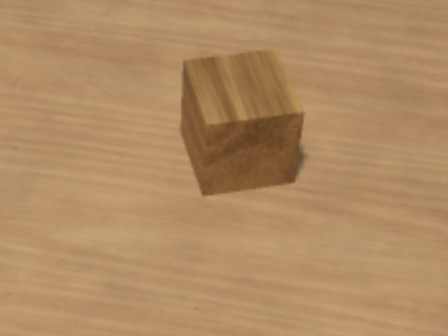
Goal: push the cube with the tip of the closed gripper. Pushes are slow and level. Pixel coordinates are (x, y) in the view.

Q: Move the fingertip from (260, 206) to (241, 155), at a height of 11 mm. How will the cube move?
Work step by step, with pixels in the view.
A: In the view, it goes mostly up.
The center of mass is at (239, 122). Projected to the push's height, it's at (237, 142).
The push's line passes through the center of mass.
Pushing up, through the center of mass, slides it with almost no turn.
Answer: It slides along with almost no turn.
